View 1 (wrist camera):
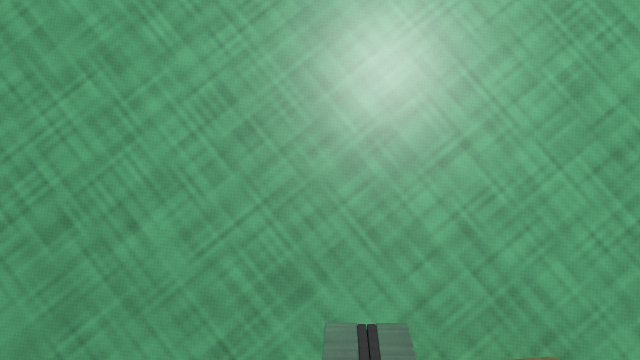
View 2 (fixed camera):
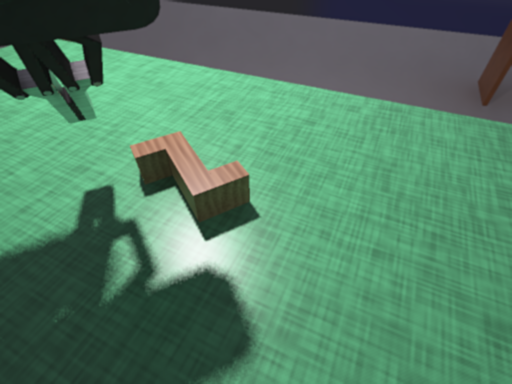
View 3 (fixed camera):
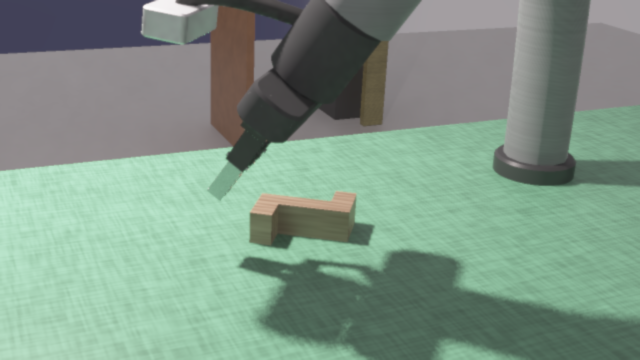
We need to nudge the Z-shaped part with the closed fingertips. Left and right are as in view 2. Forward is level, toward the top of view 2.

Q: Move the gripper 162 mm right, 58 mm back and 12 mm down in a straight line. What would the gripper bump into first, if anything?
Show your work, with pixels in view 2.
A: Path of the gripper's tip: (81, 113) to (286, 170)
Height above the table: 57 mm to 45 mm
Nothing is in the way.
Answer: Nothing
